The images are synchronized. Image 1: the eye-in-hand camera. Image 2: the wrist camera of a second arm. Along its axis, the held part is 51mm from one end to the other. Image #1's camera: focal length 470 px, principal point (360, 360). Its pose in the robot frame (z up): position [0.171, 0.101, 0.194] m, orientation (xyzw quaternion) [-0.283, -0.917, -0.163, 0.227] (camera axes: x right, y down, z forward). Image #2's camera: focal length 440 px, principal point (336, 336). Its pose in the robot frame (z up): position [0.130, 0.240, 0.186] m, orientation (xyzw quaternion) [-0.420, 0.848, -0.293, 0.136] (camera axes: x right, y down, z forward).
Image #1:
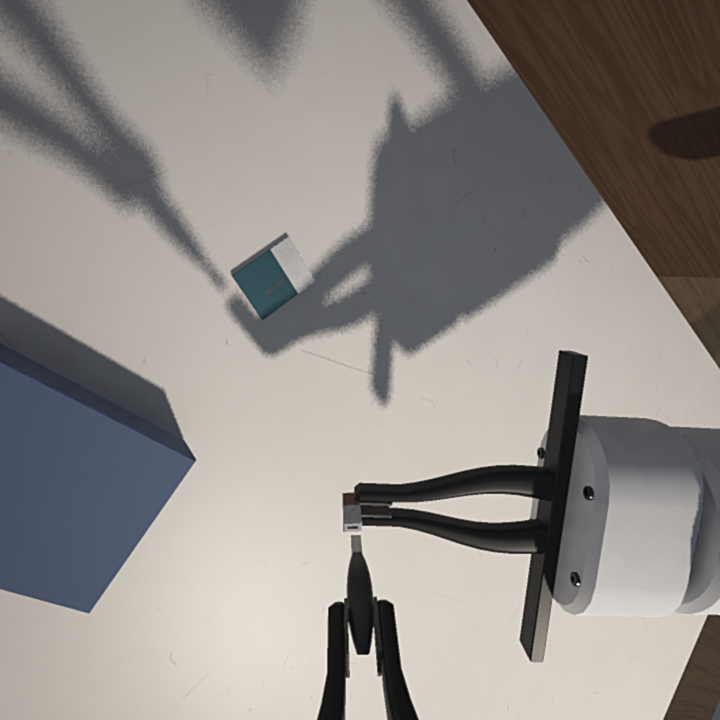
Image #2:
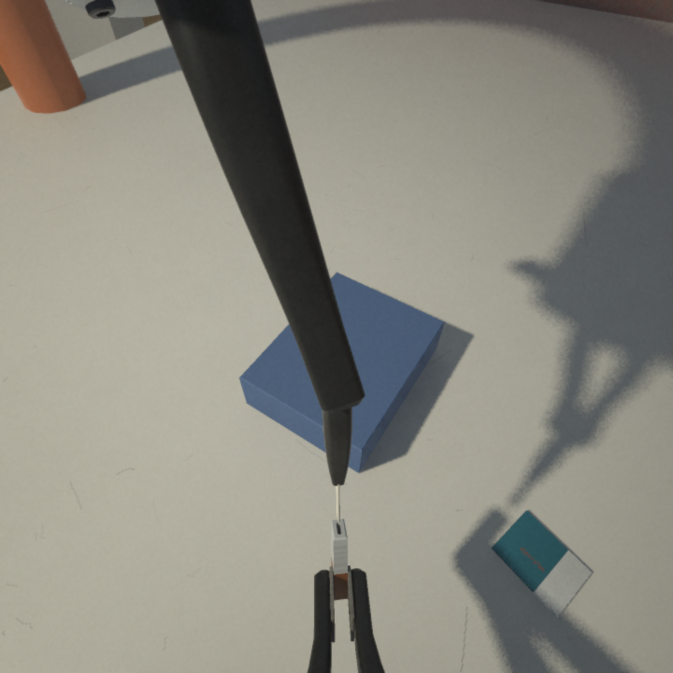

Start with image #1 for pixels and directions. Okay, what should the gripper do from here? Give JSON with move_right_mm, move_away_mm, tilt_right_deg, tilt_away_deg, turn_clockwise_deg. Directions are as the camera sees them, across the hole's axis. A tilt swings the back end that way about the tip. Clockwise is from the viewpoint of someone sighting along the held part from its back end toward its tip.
{"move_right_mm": -1.0, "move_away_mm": -0.2, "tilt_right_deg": 0, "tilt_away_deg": 0, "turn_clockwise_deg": -1}
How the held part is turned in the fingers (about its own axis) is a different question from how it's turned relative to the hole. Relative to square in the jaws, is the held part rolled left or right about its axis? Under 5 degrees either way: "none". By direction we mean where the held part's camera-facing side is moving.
none
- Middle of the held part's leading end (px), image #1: (355, 535)
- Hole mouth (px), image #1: (352, 527)
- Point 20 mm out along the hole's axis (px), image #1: (354, 560)
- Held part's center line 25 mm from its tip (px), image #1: (358, 581)
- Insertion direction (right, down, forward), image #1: [-0.05, -0.17, 0.98]
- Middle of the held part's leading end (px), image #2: (338, 517)
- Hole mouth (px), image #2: (338, 528)
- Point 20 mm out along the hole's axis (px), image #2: (338, 469)
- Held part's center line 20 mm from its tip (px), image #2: (337, 455)
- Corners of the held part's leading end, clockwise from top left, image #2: (336, 512), (338, 512), (340, 522), (337, 522)
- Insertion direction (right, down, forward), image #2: [0.01, 0.91, 0.41]
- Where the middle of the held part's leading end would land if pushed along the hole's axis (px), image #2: (338, 531)
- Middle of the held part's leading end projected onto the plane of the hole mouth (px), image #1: (355, 528)
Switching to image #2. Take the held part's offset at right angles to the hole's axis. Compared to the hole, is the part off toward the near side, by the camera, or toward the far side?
Toward the near side, 1.0 mm.
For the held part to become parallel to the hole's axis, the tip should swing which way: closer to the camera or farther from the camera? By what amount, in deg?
0 degrees
